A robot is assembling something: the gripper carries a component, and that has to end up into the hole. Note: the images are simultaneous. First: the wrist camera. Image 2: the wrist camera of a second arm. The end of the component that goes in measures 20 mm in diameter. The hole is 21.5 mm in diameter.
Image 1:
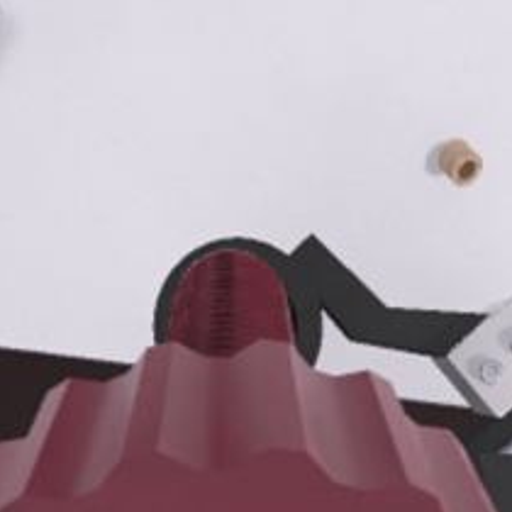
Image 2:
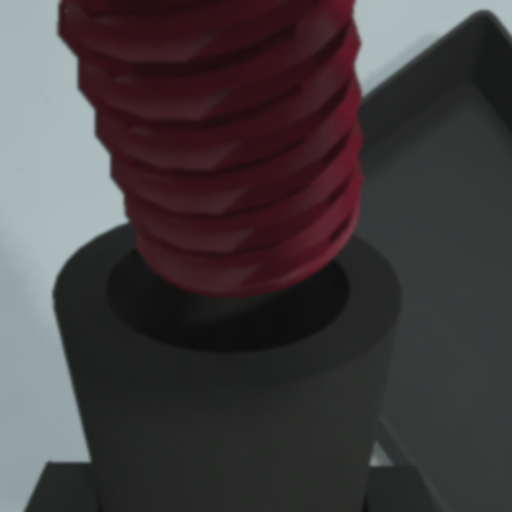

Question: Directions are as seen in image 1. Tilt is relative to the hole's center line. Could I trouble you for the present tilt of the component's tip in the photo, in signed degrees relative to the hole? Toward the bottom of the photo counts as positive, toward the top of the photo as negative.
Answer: -17°
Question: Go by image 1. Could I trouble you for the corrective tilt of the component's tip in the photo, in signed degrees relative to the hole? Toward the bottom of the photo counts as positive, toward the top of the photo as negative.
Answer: +17°
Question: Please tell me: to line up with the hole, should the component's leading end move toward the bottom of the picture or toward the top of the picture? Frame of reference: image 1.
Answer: down
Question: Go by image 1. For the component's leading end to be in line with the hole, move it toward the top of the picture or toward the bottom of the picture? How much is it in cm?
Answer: down, 0.37 cm
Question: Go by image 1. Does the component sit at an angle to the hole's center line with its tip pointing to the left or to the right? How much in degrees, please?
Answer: left, 2°
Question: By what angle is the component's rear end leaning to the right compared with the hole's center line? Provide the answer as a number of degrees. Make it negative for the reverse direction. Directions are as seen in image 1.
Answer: +2
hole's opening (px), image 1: (238,329)
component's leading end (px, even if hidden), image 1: (231,307)
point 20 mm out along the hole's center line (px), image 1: (234,332)
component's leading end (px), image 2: (248,219)
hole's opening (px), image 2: (228,282)
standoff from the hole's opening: 0.39 cm
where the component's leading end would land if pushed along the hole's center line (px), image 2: (248,263)
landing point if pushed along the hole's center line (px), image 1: (232,307)
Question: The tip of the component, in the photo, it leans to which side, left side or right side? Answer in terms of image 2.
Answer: right
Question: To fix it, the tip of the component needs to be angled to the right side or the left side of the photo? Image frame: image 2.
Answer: It needs to be angled to the left side.
